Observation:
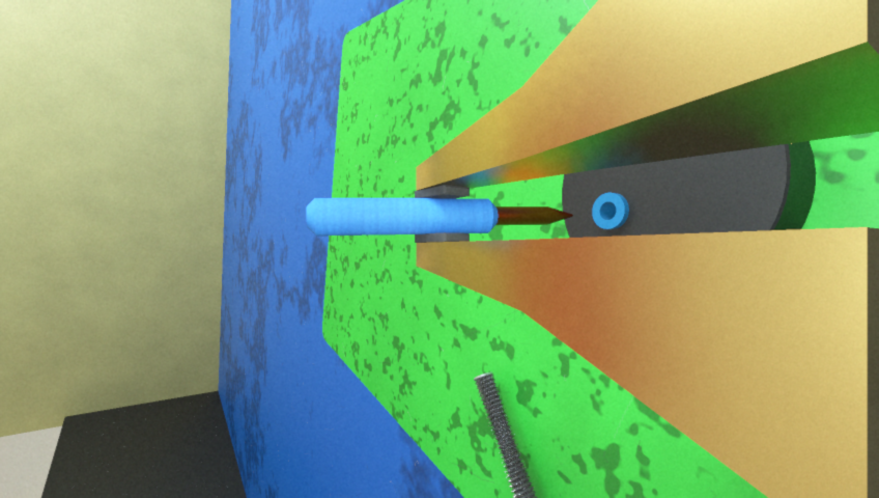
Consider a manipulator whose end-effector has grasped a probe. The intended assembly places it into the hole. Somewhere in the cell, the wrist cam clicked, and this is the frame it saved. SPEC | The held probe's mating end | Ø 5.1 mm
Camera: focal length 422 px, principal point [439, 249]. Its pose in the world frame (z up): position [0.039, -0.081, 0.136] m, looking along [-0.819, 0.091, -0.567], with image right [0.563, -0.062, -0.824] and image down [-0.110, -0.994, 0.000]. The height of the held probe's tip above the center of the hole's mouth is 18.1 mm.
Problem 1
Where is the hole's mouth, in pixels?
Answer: [607, 210]

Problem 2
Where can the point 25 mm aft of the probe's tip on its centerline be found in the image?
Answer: [487, 215]

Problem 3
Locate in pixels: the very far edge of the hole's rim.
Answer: [599, 210]

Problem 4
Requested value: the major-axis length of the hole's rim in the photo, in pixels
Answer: 19

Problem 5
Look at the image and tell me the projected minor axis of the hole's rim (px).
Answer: 16

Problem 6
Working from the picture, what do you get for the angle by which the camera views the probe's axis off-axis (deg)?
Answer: 60

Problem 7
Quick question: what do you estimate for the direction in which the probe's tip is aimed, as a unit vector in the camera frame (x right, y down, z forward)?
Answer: [0.98, -0.02, 0.22]

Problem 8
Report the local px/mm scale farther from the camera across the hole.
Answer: 2.9

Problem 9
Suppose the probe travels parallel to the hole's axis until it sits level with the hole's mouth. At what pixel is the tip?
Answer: [610, 218]

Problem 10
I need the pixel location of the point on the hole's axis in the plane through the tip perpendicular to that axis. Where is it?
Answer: [569, 207]

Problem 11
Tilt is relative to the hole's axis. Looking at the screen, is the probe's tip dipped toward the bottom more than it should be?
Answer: No

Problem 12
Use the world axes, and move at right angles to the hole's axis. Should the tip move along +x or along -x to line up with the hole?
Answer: -x

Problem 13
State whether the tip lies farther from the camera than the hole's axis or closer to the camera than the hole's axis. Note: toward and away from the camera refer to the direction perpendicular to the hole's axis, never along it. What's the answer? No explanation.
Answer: Closer

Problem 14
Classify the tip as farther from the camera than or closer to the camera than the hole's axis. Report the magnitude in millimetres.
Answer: 1 mm closer

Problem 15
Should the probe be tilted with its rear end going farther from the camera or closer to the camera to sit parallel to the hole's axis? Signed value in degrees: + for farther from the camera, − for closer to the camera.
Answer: -22

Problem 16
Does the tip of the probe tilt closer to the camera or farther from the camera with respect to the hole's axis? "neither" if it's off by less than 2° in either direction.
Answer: Closer

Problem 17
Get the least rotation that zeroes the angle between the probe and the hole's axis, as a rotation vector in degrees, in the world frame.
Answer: [1, 22, 0]

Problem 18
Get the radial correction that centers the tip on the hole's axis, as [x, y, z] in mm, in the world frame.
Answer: [-0.7, 2.4, 0.0]

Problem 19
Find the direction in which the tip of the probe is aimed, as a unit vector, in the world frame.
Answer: [0.37, -0.02, -0.93]
